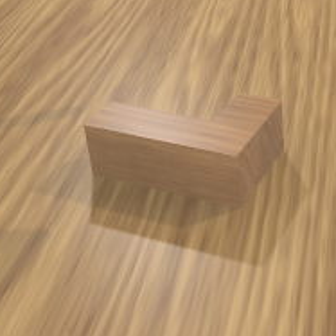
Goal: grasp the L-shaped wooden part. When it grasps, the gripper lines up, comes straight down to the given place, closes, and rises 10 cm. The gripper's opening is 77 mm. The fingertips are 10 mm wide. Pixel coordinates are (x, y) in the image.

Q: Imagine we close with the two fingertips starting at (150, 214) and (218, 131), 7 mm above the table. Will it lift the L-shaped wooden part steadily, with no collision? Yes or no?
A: Yes
